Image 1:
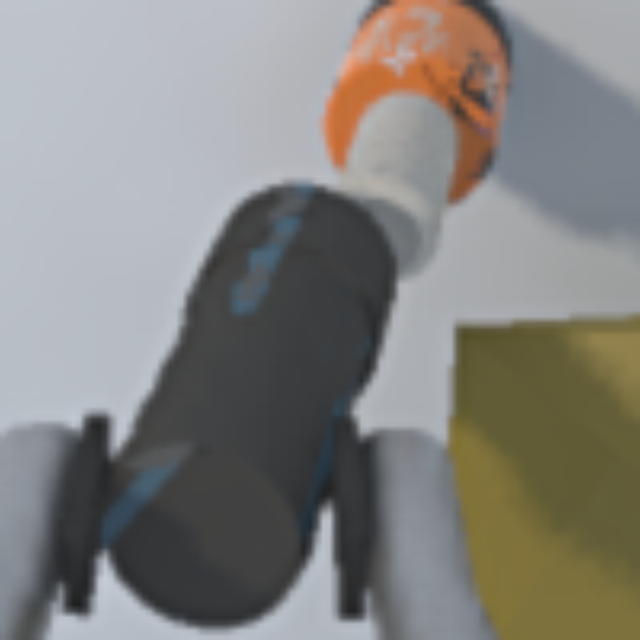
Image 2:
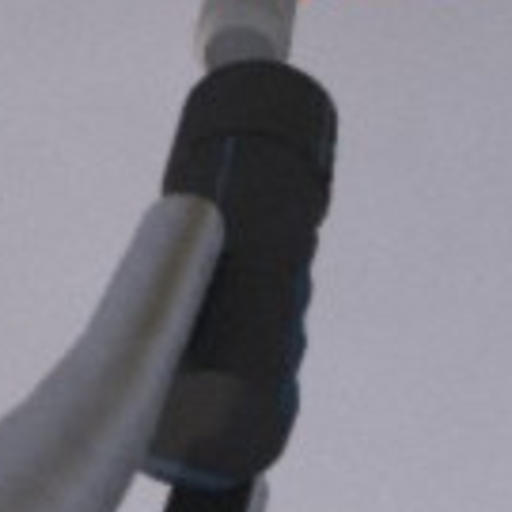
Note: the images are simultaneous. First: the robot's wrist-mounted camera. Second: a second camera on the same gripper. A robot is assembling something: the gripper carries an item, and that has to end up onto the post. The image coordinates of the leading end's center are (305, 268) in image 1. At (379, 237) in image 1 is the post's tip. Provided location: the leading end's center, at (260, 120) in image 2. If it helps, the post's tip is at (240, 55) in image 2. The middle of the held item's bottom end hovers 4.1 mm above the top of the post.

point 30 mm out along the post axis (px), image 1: (326, 418)
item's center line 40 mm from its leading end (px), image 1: (200, 534)
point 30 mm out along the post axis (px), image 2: (200, 248)
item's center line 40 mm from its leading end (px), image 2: (202, 428)
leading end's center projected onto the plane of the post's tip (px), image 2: (264, 98)
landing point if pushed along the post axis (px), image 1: (313, 248)
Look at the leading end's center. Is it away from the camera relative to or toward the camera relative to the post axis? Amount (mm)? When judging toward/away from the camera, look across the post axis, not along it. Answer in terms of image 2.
away, 5.3 mm
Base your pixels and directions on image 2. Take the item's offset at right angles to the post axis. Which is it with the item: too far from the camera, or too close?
Too far from the camera, 5.3 mm.
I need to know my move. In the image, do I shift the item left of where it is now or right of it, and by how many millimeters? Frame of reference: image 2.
Left of it, 3.5 mm
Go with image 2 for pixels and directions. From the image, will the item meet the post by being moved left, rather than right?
Yes
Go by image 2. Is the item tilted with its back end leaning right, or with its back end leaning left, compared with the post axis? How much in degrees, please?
left, 0.9°
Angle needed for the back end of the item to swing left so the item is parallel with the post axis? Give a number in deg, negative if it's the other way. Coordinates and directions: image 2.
-0.9
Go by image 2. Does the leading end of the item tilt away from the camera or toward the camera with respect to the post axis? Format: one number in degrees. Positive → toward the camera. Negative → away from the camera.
0.6
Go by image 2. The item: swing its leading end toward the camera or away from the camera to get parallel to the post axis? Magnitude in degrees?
away, 0.6°
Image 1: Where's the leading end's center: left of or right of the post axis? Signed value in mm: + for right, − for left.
-5.4
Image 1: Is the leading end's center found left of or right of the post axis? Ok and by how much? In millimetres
left, 5.4 mm
